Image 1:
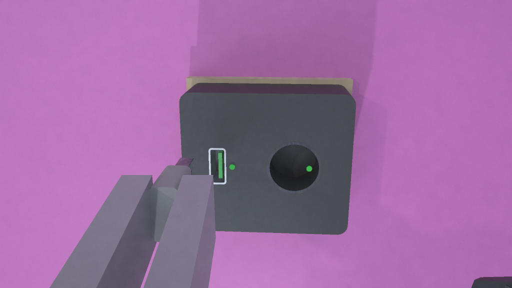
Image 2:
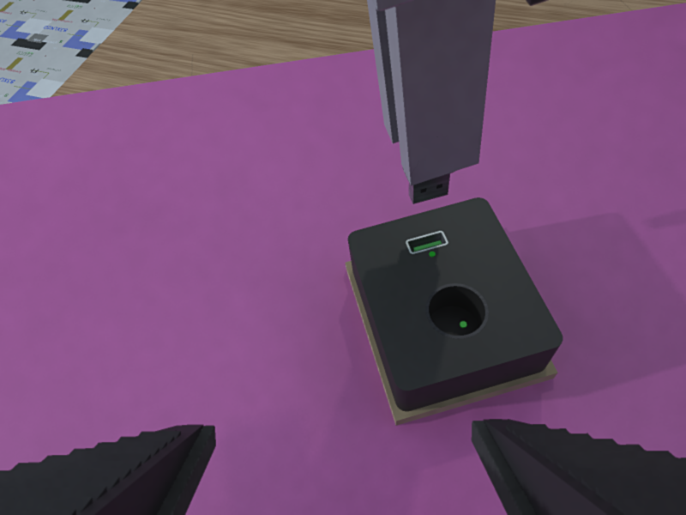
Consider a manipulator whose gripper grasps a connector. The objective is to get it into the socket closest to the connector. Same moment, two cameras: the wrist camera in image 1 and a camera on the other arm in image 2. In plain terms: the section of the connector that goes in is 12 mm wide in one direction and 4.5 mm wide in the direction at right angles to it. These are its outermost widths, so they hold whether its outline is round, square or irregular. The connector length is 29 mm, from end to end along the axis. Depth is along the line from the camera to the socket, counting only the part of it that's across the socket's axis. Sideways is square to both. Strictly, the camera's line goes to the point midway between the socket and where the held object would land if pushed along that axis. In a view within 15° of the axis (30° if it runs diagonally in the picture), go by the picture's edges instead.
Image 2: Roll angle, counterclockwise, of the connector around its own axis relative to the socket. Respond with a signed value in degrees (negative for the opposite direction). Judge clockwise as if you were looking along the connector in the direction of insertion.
0

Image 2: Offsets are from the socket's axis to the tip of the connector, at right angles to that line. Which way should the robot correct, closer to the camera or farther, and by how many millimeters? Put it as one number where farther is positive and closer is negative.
-7.7 mm

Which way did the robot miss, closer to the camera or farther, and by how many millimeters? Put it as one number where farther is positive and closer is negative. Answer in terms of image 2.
+7.7 mm

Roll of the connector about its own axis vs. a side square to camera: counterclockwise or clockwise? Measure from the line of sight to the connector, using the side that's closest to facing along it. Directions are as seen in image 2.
counterclockwise

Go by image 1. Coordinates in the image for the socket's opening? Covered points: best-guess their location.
x=217, y=166

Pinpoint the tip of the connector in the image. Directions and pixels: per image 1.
x=187, y=175

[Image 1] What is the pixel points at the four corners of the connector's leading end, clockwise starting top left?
x=179, y=157, x=193, y=157, x=195, y=192, x=181, y=192

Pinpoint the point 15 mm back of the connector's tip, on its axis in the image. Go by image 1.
x=177, y=193

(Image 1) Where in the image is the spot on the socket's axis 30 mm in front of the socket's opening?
x=203, y=201

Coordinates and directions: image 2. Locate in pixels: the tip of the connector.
x=428, y=194

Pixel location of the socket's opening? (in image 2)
x=426, y=242

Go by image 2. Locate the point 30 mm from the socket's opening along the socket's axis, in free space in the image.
x=430, y=184

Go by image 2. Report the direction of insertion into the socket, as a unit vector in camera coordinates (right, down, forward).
[0.10, 0.54, 0.83]

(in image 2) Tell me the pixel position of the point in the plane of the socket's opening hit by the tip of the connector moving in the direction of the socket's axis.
x=426, y=224

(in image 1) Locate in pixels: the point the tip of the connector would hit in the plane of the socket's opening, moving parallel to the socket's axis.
x=196, y=159

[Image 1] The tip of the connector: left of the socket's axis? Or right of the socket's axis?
left

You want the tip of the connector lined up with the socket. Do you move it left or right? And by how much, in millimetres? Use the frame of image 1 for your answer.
7.7 mm right

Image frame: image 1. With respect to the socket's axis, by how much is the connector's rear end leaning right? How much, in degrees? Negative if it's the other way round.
0
